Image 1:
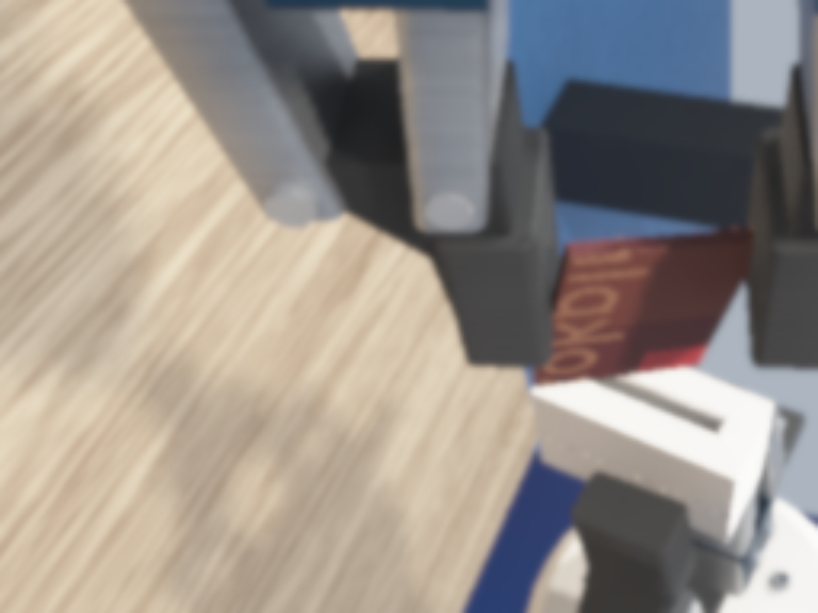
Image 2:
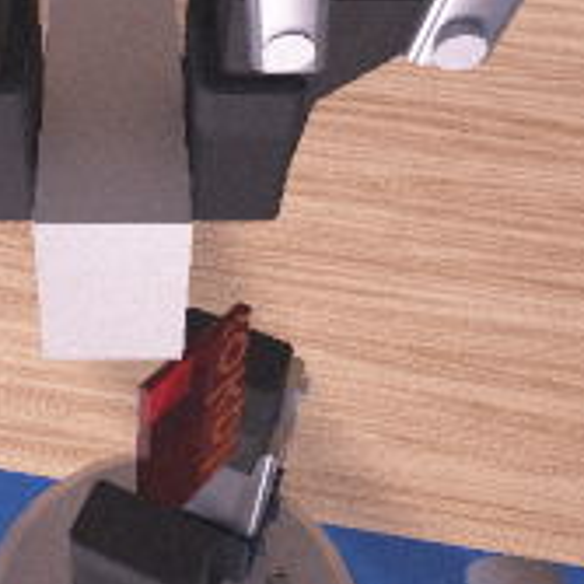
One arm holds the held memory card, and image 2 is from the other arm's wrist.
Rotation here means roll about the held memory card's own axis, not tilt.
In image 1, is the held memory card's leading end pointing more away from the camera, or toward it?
Away

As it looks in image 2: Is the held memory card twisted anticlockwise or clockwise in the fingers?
Clockwise

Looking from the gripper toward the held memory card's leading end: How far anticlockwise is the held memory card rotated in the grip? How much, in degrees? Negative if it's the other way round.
+15

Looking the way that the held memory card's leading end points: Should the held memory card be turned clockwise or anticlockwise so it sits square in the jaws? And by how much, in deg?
15 degrees clockwise

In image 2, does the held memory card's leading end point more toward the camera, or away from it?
Toward
